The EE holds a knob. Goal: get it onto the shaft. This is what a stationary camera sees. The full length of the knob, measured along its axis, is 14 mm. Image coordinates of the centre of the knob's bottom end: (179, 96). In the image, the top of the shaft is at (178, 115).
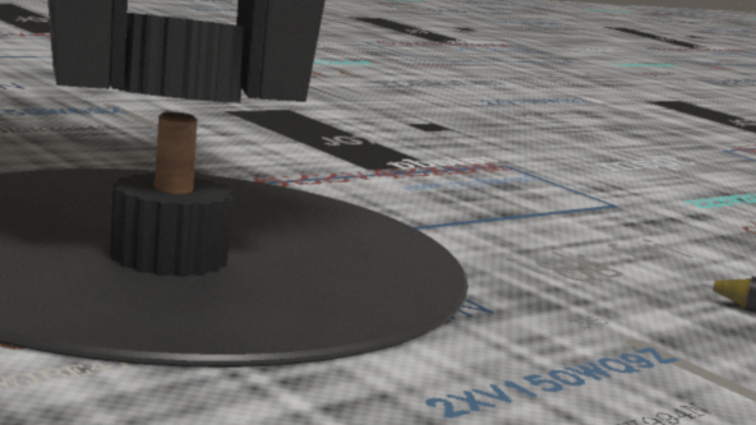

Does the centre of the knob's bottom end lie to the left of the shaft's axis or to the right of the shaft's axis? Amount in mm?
right, 0.1 mm

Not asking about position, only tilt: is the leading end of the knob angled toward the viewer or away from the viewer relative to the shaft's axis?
toward

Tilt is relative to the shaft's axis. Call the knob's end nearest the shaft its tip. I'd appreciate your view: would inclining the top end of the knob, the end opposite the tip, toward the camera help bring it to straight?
Yes

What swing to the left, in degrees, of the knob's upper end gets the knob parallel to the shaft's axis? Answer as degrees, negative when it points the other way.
0

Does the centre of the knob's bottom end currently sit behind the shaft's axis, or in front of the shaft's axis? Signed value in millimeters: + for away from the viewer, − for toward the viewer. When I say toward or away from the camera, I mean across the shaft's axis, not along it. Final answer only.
0.0
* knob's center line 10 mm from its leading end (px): (183, 41)
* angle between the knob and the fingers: 11°
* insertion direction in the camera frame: [-0.14, 0.93, 0.33]
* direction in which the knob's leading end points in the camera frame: [-0.11, 0.98, 0.19]
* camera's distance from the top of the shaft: 24.3 cm
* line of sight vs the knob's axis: 88°
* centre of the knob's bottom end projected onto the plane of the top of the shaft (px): (178, 115)
